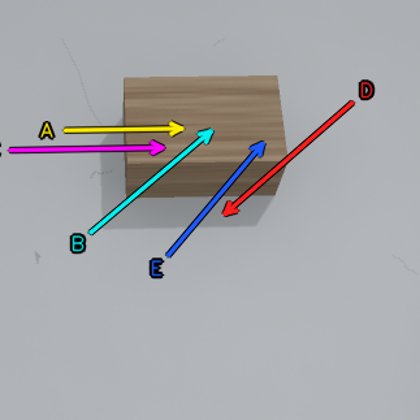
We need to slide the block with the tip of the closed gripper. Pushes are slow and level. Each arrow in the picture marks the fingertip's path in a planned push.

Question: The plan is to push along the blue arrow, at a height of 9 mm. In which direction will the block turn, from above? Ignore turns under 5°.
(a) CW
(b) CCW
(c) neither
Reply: b
